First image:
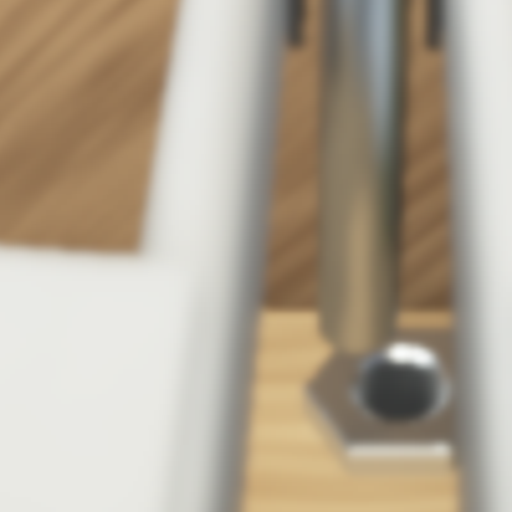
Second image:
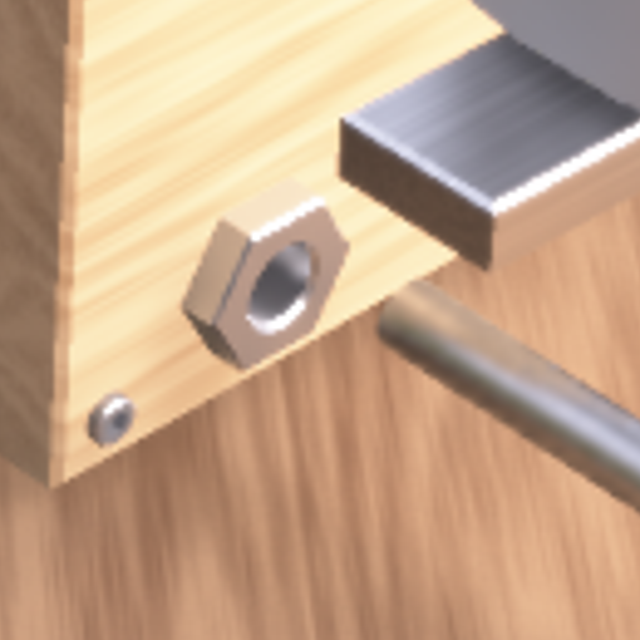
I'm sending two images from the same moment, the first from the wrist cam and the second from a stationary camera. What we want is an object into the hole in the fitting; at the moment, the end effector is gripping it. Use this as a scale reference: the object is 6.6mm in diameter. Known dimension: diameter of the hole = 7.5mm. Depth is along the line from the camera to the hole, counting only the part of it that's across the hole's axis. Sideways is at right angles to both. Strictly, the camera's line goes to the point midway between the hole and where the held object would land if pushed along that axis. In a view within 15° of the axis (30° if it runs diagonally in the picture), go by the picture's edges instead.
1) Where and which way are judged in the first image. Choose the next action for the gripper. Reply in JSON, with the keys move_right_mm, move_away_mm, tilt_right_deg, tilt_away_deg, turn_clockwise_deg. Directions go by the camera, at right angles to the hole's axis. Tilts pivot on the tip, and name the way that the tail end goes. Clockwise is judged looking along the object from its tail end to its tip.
{"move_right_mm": 3.6, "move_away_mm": 1.5, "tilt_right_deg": -1, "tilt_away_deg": 1, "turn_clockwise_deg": 0}
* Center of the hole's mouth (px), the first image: (400, 385)
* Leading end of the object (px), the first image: (357, 322)
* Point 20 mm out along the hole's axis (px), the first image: (403, 233)
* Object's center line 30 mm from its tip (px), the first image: (364, 58)
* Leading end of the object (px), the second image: (405, 313)
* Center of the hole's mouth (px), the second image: (284, 287)
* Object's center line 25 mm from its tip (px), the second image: (621, 454)
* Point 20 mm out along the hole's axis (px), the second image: (455, 398)
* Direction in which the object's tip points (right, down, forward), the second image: [-0.66, -0.44, 0.60]
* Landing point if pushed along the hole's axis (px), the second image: (315, 256)
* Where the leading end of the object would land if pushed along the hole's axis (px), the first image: (357, 398)
